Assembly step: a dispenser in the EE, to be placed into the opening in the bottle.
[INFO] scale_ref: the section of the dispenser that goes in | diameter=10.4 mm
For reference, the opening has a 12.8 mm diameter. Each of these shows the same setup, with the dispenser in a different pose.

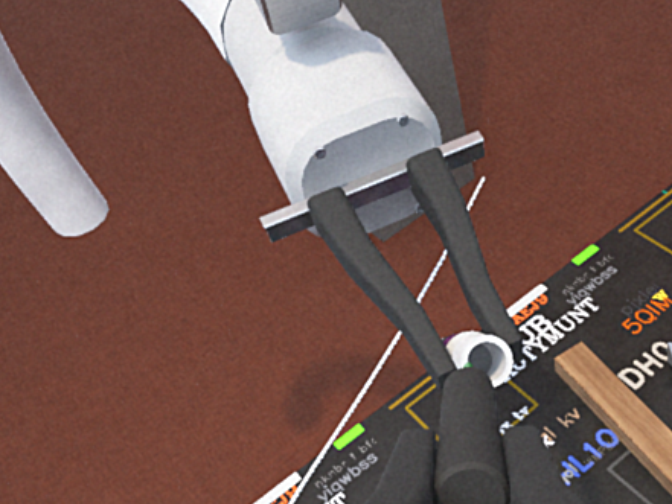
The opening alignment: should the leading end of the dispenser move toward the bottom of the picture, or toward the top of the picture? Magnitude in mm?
1.0 mm up
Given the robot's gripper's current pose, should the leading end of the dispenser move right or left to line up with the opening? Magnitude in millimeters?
6.5 mm right
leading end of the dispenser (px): [467, 365]
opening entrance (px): [486, 361]

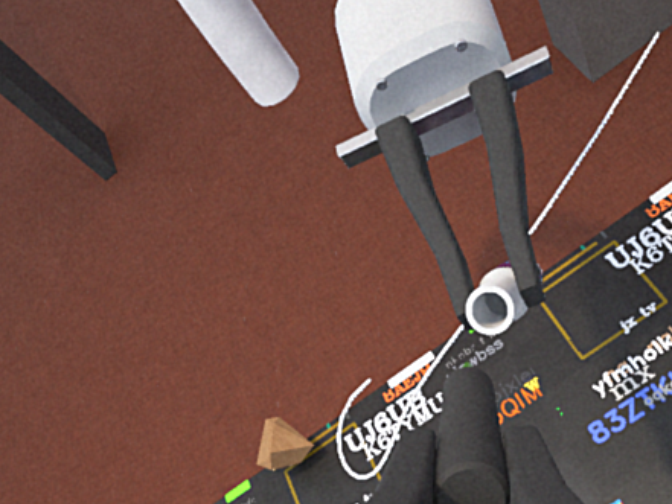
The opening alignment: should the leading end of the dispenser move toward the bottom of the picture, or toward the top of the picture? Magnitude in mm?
12.5 mm up
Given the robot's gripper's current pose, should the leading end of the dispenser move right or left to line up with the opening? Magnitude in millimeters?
2.4 mm right
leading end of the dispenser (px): [467, 365]
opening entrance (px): [489, 310]

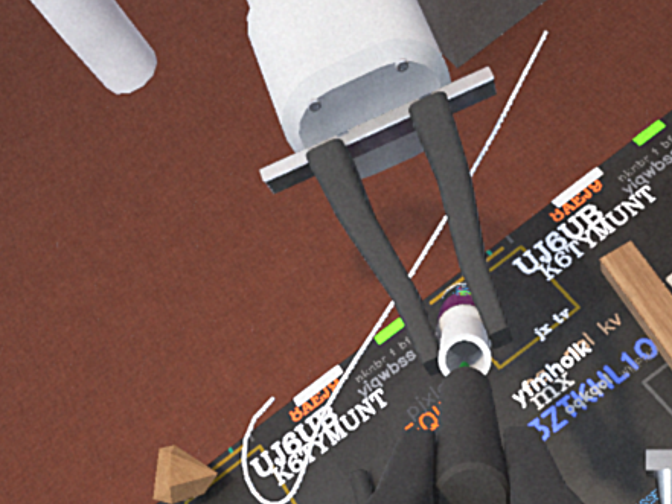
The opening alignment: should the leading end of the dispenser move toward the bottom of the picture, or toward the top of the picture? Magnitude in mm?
0.0 mm
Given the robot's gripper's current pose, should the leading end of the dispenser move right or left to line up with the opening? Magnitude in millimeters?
0.1 mm right
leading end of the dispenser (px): [464, 364]
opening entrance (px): [464, 359]

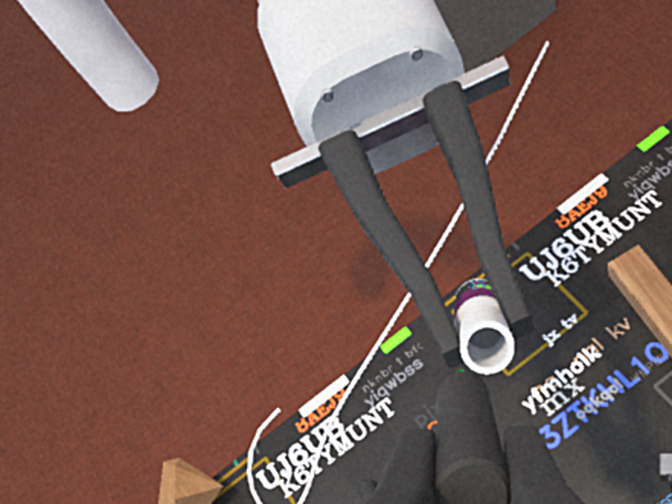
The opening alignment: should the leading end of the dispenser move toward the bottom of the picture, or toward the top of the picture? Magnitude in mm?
7.5 mm up
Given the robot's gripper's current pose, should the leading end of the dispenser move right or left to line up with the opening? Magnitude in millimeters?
8.2 mm right
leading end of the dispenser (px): [460, 371]
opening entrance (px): [487, 347]

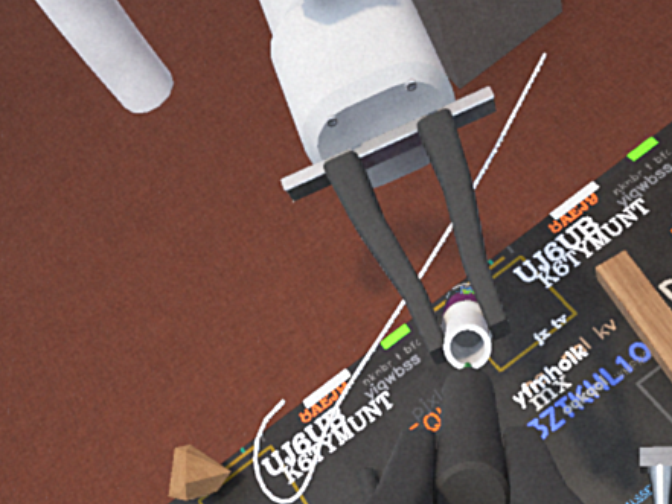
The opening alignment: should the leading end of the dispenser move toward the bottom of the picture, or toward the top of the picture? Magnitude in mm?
1.1 mm down
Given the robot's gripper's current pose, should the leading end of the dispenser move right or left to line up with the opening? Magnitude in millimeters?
0.0 mm
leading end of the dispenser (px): [467, 365]
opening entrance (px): [467, 347]

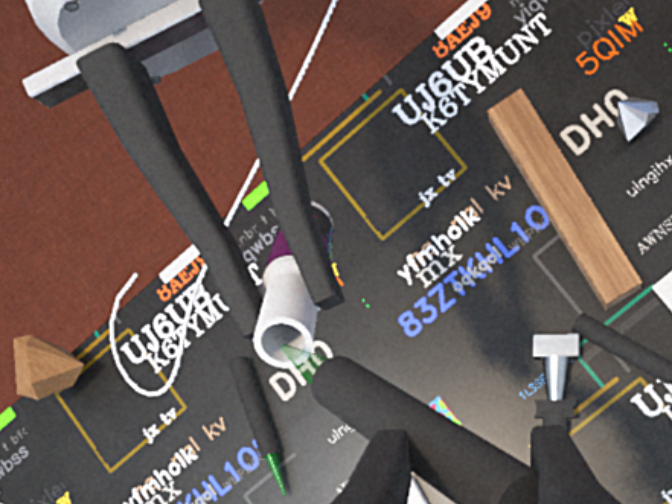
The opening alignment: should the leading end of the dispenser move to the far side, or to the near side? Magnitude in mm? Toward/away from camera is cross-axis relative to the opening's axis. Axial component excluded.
1.4 mm to the far side
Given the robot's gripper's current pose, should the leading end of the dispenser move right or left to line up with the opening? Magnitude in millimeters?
0.4 mm left
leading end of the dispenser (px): [284, 347]
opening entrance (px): [283, 343]

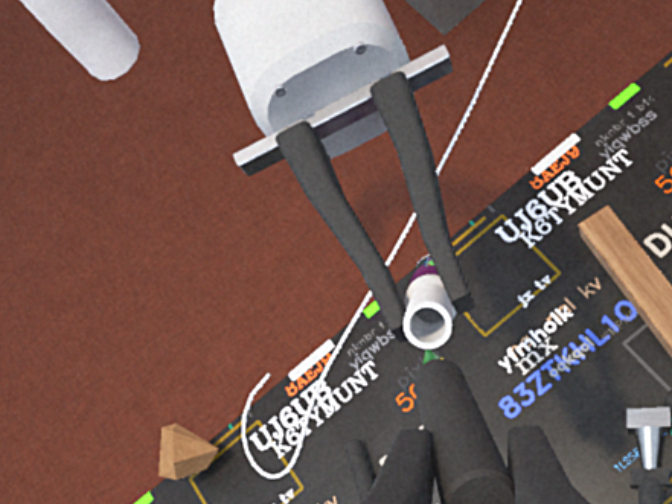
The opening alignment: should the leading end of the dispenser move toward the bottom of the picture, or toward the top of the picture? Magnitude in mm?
1.3 mm up
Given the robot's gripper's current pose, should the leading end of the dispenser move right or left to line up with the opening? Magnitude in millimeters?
1.5 mm left
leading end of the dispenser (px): [428, 352]
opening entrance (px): [427, 325]

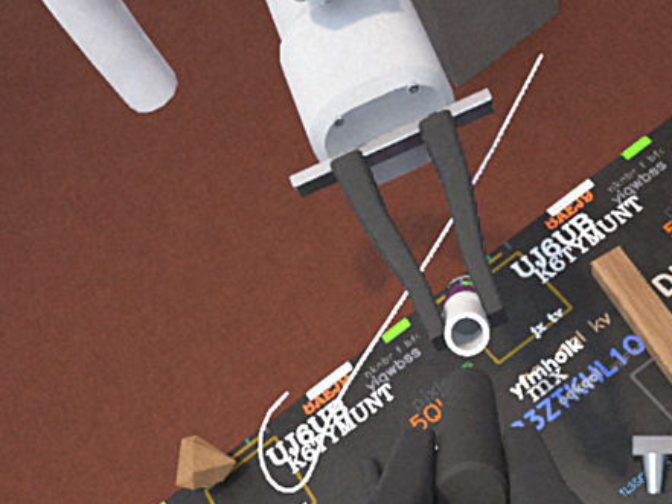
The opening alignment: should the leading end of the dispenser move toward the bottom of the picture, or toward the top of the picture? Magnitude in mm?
0.0 mm
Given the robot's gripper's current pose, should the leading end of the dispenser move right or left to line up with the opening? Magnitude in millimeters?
0.0 mm
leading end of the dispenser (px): [467, 365]
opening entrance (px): [466, 334]
